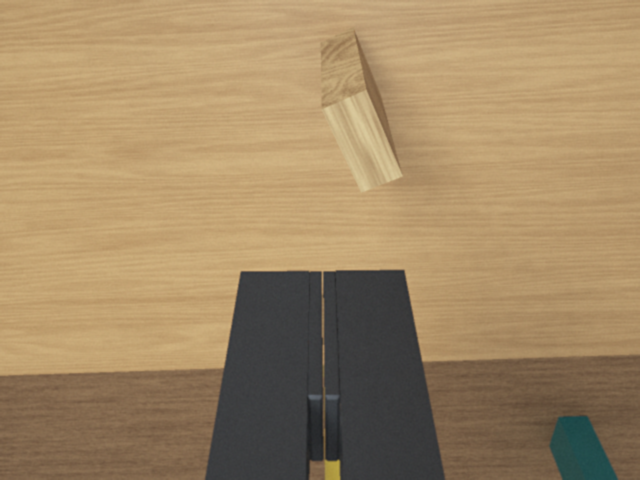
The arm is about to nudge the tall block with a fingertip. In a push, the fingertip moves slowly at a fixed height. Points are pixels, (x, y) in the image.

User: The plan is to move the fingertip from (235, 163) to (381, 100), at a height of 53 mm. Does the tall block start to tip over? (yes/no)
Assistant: yes
